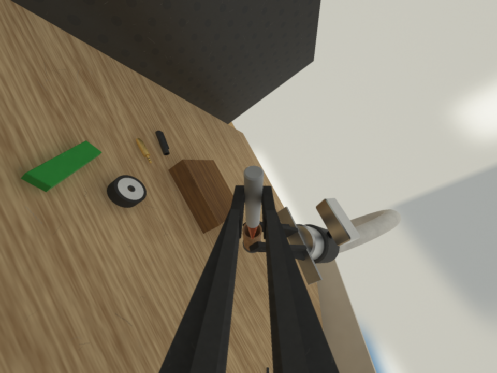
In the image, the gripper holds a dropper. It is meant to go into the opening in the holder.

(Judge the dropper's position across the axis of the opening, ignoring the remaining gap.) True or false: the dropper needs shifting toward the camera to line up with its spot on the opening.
False
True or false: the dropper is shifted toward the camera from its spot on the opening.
True
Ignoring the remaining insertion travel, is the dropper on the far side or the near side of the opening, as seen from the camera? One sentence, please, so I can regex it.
It is on the near side.
